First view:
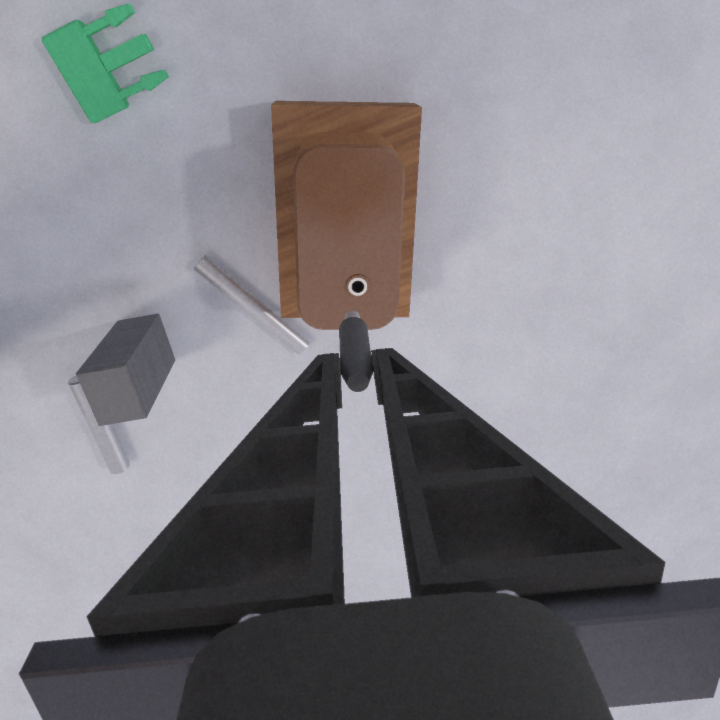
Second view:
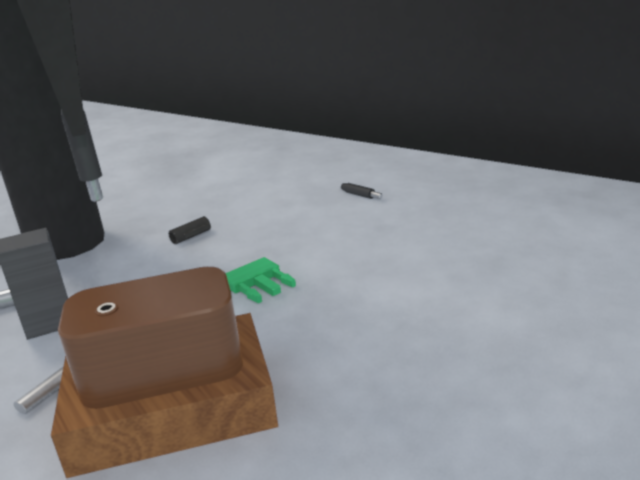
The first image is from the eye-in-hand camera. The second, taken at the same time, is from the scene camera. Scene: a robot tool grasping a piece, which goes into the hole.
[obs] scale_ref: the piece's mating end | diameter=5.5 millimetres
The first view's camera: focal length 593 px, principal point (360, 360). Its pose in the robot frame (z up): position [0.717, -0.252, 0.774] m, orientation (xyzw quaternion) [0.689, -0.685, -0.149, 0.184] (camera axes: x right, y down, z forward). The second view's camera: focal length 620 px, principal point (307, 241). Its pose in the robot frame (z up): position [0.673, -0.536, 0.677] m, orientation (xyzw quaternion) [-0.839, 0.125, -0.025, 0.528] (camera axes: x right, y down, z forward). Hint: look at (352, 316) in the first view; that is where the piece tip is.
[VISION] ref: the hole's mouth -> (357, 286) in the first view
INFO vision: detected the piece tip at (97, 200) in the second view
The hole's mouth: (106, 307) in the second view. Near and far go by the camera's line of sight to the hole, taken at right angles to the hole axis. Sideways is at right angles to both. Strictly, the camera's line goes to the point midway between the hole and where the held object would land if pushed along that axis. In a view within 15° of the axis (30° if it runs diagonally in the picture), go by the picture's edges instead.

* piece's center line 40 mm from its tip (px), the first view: (357, 371)
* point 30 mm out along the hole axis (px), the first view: (361, 312)
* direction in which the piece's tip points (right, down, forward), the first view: [-0.05, -0.48, 0.88]
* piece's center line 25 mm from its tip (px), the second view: (82, 147)
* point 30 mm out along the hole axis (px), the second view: (90, 252)
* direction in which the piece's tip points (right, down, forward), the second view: [0.11, 0.89, 0.45]
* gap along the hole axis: 52.8 mm
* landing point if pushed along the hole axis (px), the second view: (123, 299)
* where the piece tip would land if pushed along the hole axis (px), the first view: (347, 269)
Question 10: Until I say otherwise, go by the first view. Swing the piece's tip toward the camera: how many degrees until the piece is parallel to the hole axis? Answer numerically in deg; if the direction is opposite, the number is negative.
-1
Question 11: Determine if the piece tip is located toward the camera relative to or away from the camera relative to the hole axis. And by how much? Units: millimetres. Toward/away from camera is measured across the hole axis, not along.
toward, 8.6 mm
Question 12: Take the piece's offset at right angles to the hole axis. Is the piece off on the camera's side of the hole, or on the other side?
the camera's side
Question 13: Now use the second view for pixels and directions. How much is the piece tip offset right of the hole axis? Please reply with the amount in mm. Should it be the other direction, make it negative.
8.7
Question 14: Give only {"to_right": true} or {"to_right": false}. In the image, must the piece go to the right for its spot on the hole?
{"to_right": false}
